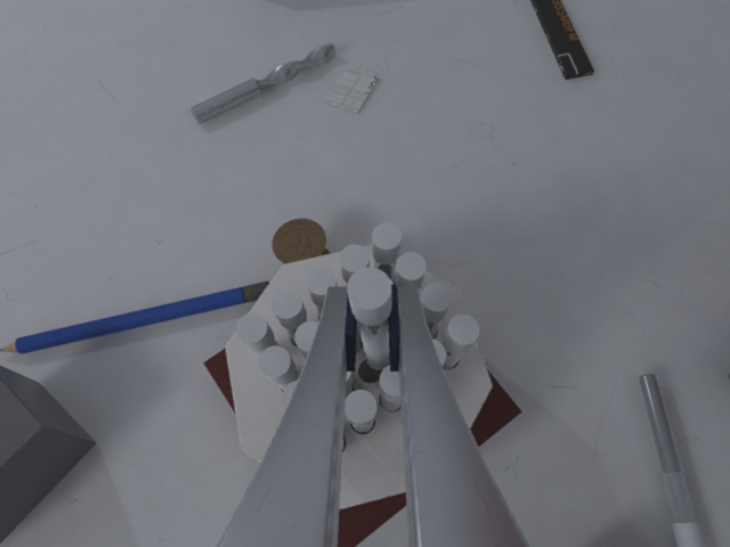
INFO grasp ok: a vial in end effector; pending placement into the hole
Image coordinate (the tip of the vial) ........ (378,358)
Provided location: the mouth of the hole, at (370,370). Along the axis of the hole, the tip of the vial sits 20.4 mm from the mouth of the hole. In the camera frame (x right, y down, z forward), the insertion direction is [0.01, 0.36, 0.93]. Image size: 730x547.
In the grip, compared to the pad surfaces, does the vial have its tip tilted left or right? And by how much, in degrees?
2° right

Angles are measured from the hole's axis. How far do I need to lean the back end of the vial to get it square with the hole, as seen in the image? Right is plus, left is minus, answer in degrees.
2°

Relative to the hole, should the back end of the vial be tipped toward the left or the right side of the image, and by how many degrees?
Toward the right side, 2 degrees

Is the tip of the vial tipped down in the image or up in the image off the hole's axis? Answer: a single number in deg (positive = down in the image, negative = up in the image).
0

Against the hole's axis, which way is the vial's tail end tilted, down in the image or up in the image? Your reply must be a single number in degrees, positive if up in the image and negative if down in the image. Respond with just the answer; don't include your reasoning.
0

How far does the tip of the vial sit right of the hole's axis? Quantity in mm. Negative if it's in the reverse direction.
2.8

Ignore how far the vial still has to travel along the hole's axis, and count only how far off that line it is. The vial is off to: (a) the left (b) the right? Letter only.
b
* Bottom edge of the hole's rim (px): (370,383)
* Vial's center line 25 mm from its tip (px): (376,341)
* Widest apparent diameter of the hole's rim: 25 px
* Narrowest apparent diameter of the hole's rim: 24 px
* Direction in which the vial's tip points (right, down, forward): [0.05, 0.35, 0.93]
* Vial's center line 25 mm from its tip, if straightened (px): (378,341)
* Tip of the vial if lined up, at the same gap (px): (370,359)
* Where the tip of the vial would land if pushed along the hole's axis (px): (377,369)
